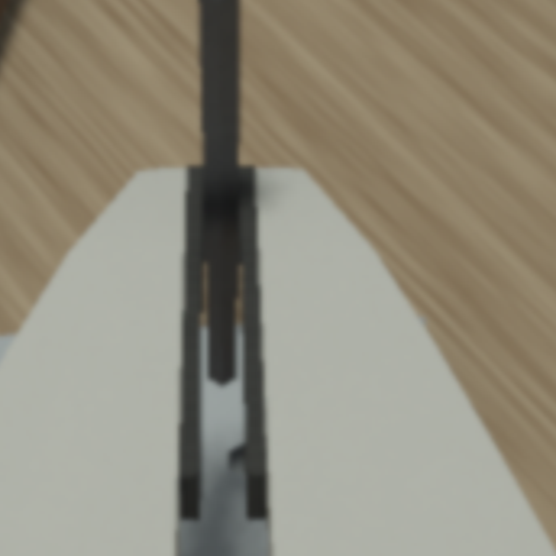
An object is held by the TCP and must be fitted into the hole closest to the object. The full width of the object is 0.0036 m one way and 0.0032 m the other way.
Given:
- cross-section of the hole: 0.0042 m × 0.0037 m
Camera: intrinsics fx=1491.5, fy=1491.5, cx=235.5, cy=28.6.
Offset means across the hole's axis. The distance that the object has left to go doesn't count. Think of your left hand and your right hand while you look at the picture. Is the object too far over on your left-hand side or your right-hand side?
It's too far over on the left-hand side.
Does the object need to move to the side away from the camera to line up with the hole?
Yes
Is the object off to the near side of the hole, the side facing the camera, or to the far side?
near
